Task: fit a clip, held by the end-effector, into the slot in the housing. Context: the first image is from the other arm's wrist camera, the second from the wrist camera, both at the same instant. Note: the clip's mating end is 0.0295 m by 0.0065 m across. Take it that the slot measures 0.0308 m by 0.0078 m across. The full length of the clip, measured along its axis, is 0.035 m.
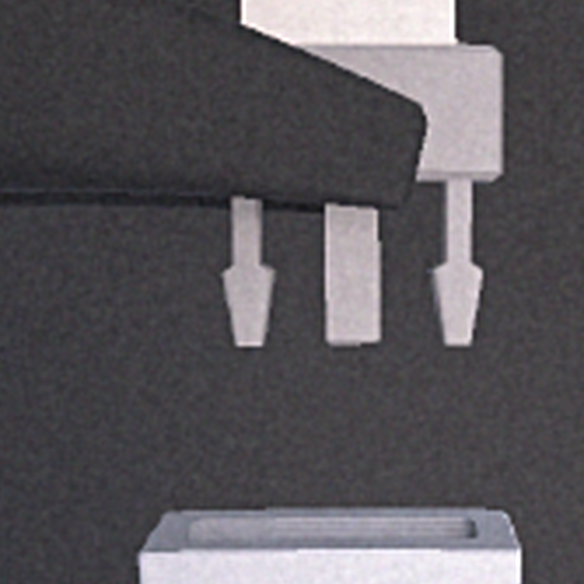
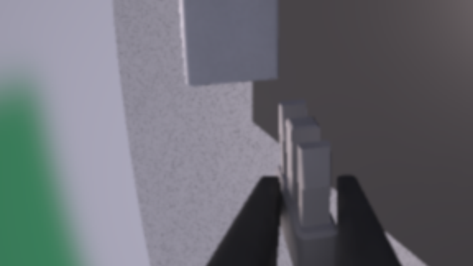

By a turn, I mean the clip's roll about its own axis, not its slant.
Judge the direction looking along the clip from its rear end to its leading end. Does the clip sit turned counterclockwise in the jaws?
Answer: no
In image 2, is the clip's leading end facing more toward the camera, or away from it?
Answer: toward
